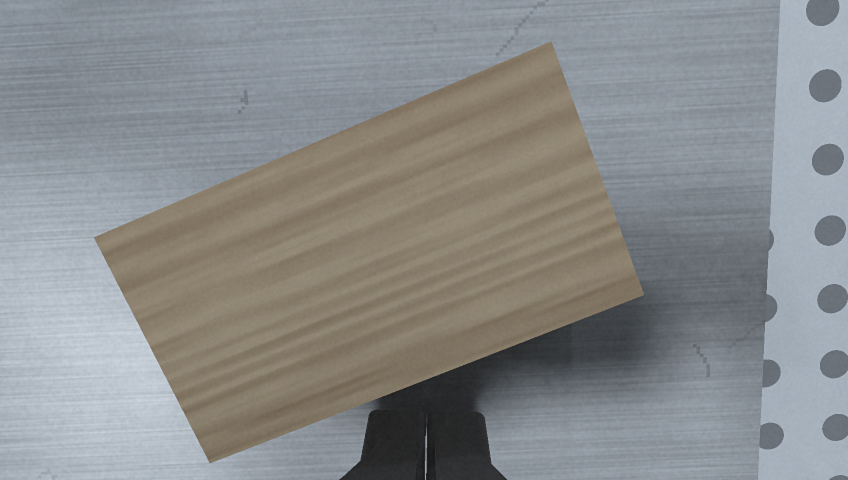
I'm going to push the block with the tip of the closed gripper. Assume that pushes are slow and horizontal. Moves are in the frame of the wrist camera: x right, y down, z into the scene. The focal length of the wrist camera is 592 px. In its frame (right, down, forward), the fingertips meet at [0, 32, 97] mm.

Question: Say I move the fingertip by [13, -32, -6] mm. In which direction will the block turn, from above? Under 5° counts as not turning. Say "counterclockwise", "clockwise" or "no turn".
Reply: counterclockwise
